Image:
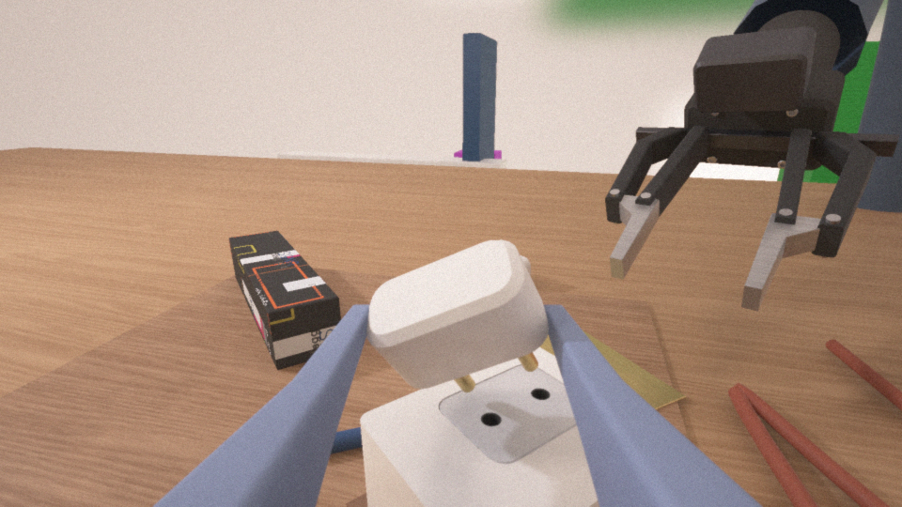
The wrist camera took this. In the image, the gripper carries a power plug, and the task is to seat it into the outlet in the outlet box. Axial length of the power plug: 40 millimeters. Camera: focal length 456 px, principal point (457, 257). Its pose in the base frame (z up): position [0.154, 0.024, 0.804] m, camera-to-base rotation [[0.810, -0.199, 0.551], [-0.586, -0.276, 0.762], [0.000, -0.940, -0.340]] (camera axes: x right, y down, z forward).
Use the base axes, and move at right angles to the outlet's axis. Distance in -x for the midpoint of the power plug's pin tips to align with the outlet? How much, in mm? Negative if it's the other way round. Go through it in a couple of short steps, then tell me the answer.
Move right ≈ 5.2 mm, along [0.73, -0.69, 0.00]
Move away from the camera ≈ -1.2 mm, along [0.69, 0.73, 0.00]
x: 5.2 × 0.73 + -1.2 × 0.69 = 3.0 mm
=> -3.0
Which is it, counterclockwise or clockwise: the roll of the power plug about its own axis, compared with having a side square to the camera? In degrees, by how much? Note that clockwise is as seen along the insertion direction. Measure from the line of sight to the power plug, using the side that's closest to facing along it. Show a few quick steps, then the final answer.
Across its leading end, its midline runs from (462, 388) to (538, 363)
Square to the camera, that would run from (466, 400) to (533, 352)
So it's rolled about 21° clockwise
=> 21° clockwise
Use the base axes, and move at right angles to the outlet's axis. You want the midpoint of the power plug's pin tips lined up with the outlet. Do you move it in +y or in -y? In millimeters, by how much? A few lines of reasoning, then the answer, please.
Move right ≈ 5.2 mm, along [0.73, -0.69, 0.00]
Move away from the camera ≈ -1.2 mm, along [0.69, 0.73, 0.00]
y: 5.2 × -0.69 + -1.2 × 0.73 = -4.5 mm
=> 4.5 mm -y
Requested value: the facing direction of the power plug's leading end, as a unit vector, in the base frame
[0.54, 0.03, -0.84]
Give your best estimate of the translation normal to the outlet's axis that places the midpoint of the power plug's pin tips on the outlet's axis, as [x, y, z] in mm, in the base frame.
[2.9, -4.4, 0.0]
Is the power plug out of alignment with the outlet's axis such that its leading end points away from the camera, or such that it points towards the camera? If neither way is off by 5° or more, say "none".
away
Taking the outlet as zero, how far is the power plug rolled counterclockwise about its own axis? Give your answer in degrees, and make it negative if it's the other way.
-36
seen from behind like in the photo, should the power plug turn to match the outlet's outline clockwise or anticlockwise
anticlockwise
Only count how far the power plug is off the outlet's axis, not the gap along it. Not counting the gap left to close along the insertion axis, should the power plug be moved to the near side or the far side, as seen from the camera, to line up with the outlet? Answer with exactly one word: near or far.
near
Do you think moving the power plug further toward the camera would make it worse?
No
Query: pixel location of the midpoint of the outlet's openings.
(516, 406)
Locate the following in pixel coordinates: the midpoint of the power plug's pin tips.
(499, 376)
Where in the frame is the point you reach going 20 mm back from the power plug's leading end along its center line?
(471, 335)
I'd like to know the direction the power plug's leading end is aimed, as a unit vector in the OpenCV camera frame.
[0.41, 0.68, 0.61]
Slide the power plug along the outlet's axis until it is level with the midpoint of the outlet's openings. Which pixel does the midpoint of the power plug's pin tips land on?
(498, 402)
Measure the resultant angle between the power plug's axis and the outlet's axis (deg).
32
